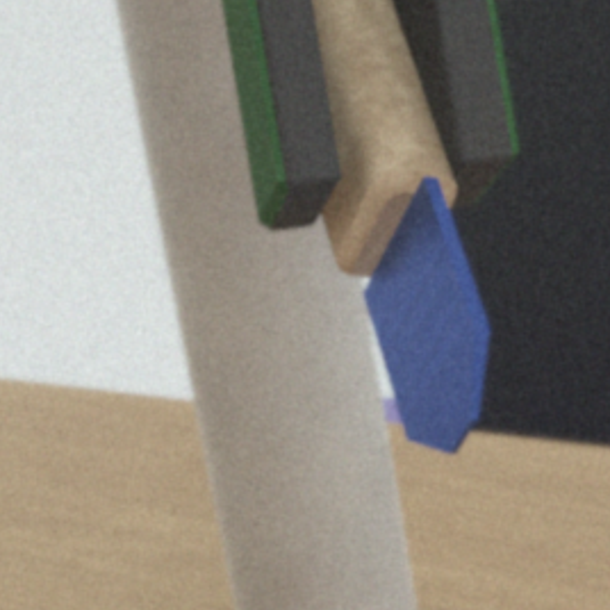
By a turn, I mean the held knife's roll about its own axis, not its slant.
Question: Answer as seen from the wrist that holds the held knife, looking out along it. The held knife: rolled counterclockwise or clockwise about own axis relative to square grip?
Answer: counterclockwise
